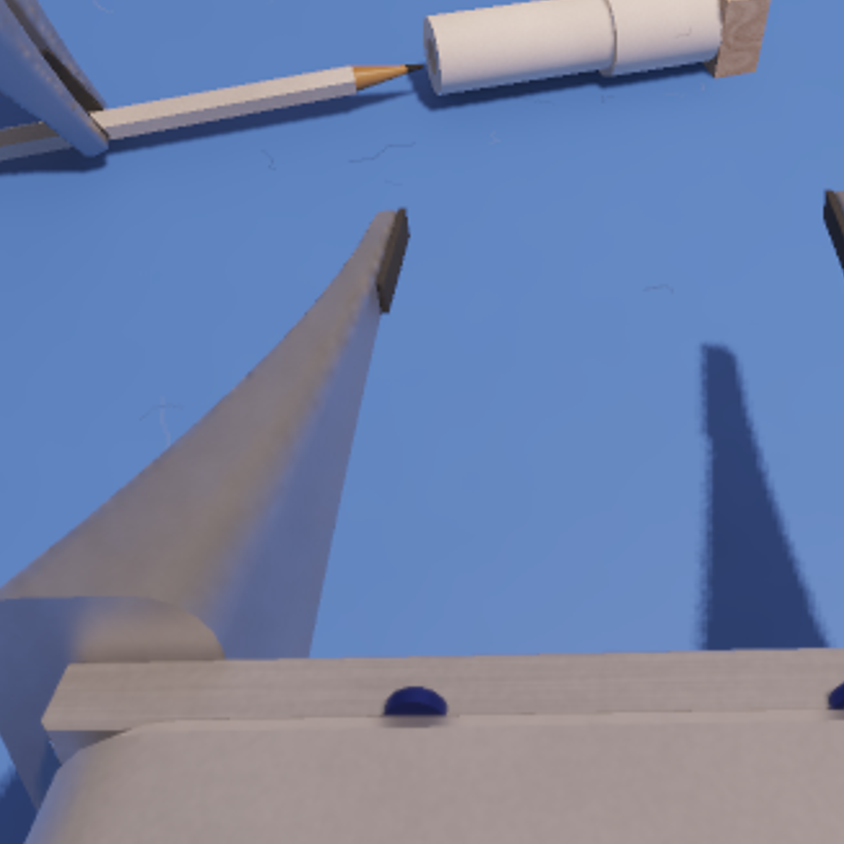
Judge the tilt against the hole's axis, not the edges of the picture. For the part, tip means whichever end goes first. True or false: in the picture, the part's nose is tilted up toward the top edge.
True

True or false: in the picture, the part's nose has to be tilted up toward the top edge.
False

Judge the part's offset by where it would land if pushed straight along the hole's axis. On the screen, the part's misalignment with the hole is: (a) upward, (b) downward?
(b) downward

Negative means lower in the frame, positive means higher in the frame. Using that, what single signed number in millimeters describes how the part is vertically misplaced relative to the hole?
-2.1 mm
